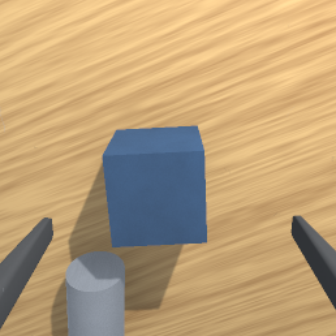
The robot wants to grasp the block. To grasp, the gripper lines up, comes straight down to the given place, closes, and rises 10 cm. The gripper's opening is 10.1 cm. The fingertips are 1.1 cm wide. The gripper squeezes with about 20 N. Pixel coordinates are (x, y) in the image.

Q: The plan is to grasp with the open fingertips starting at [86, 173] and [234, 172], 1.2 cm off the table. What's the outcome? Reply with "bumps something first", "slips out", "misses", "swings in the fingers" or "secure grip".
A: secure grip
